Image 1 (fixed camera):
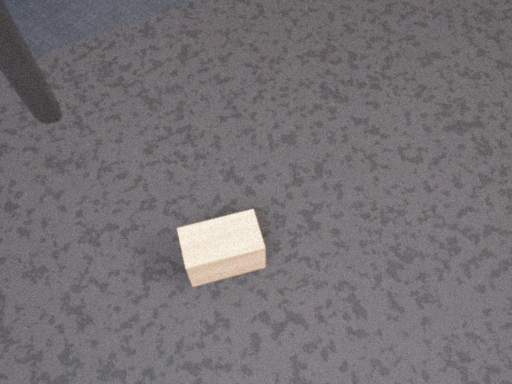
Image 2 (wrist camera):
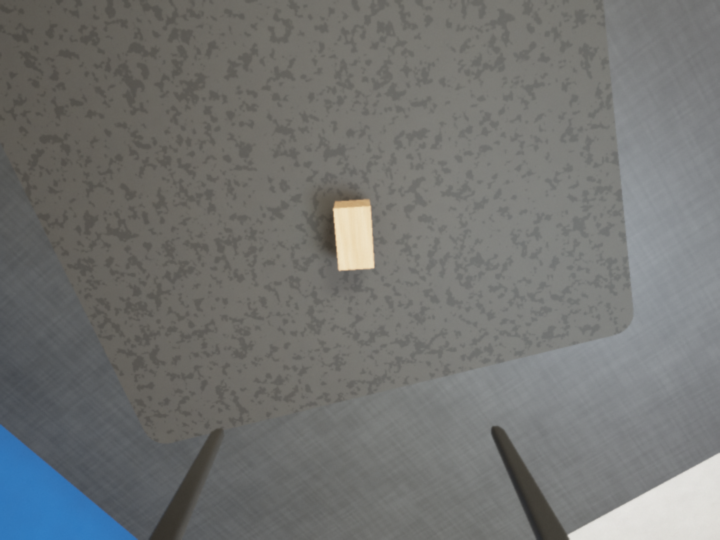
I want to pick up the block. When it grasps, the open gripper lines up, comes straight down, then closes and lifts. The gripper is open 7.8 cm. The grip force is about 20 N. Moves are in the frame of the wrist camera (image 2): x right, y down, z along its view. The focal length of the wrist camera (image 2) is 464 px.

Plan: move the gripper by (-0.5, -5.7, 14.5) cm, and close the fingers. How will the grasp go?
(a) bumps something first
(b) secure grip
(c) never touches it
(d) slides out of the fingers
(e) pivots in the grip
b

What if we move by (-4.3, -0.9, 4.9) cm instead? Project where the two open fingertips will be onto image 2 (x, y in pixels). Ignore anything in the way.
(152, 367) and (348, 366)
